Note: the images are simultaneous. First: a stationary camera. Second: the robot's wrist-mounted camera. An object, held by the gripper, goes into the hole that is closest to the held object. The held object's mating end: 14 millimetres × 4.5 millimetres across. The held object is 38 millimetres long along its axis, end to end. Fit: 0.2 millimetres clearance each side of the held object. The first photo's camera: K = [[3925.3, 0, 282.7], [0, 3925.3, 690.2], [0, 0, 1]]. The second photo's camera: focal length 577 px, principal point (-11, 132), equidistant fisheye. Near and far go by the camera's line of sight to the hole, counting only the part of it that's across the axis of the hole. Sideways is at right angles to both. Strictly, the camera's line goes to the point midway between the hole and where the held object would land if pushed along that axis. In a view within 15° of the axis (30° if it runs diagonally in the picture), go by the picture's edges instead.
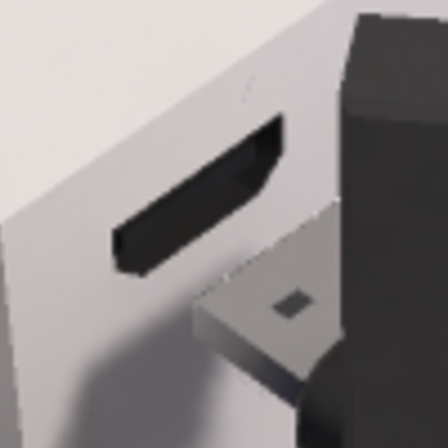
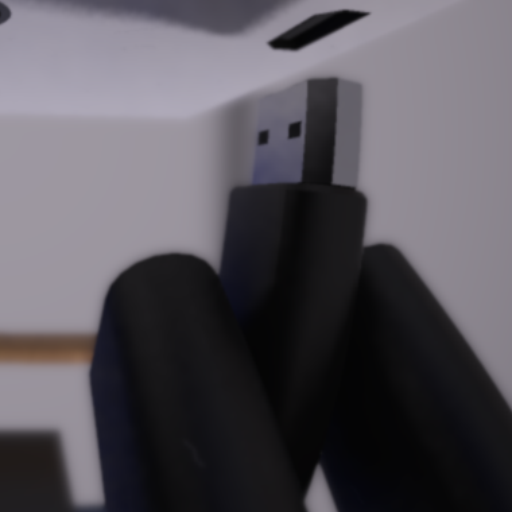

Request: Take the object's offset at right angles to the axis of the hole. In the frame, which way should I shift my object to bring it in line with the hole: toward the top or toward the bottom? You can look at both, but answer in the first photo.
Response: top

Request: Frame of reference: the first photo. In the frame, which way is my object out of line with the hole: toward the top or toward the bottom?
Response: bottom

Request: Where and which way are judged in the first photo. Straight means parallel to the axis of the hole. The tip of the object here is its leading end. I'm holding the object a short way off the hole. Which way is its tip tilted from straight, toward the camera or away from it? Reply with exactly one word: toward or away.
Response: toward

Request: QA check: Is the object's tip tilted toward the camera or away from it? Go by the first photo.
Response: The tip is tilted 5° toward the camera.

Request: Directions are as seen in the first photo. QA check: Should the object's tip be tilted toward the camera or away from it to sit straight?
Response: The tip should be tilted 5° away from the camera.

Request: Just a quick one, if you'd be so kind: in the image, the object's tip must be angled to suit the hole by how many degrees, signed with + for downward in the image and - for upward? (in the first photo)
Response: +5°

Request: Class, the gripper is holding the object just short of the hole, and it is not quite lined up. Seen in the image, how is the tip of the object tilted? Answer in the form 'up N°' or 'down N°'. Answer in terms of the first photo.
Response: up 5°

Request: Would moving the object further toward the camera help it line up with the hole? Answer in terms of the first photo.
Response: Yes
